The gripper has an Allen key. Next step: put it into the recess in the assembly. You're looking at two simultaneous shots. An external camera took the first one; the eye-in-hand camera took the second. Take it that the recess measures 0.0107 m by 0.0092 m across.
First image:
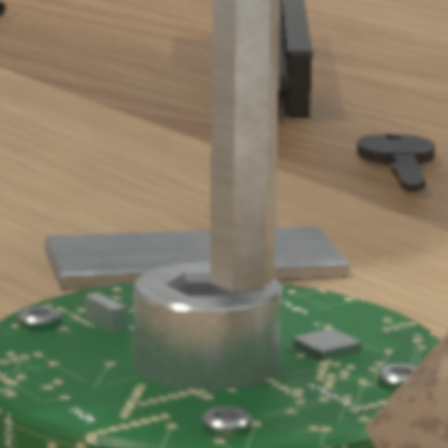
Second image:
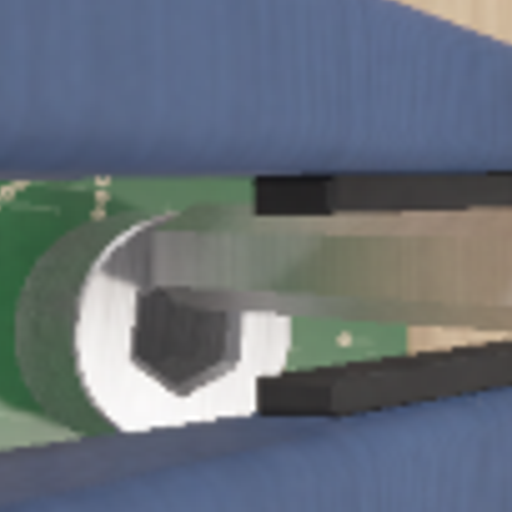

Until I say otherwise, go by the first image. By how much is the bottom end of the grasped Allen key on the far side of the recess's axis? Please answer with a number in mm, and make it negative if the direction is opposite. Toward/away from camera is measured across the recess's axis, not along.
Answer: -4.8
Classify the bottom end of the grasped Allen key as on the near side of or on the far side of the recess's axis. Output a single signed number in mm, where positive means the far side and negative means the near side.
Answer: -4.8
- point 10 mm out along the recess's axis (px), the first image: (209, 221)
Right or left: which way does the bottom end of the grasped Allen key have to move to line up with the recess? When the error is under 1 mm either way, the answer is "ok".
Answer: left
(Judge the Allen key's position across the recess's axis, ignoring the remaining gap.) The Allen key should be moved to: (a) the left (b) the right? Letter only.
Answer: a
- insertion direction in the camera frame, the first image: [-0.05, 0.96, 0.26]
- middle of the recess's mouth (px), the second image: (188, 330)
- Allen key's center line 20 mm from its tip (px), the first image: (243, 155)
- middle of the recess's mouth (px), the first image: (208, 284)
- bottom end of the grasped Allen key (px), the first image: (242, 284)
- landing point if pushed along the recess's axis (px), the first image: (241, 295)
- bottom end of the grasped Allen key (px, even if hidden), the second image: (192, 255)
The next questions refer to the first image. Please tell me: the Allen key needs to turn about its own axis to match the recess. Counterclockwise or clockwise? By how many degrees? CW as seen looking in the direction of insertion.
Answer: 8° clockwise
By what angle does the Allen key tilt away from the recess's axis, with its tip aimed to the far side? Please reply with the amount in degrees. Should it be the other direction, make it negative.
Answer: -1
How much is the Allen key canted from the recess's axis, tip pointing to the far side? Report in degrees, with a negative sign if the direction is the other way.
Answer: -1
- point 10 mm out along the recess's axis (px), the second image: (241, 332)
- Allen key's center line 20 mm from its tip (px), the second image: (305, 260)
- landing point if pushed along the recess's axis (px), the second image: (183, 255)
